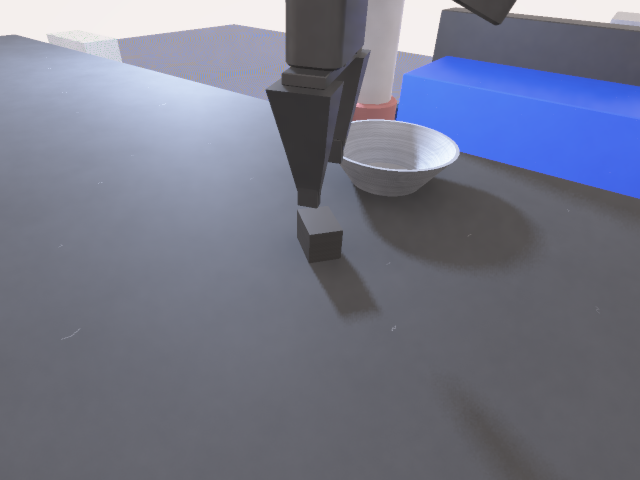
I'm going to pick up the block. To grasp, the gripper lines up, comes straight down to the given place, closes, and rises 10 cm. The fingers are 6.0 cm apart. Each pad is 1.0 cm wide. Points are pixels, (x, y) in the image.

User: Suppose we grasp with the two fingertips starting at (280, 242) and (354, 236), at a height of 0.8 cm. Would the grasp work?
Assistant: Yes.
